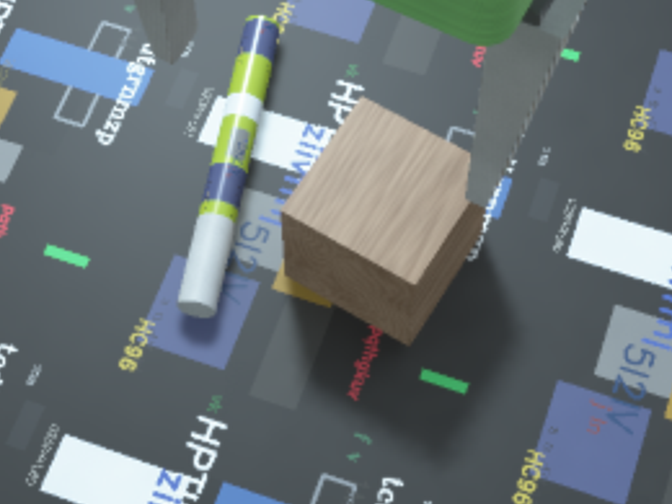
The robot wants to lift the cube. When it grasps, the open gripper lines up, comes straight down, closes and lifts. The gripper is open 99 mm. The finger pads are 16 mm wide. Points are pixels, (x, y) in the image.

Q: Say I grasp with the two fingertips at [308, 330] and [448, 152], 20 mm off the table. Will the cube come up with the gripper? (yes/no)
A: yes
